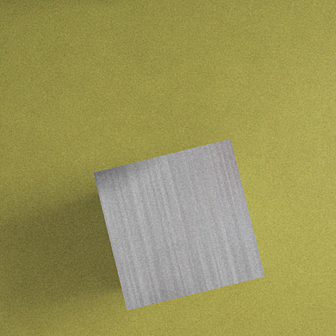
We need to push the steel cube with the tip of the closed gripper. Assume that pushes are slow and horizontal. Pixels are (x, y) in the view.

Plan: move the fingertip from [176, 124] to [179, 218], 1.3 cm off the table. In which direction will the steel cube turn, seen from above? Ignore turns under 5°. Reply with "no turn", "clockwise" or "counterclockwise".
no turn
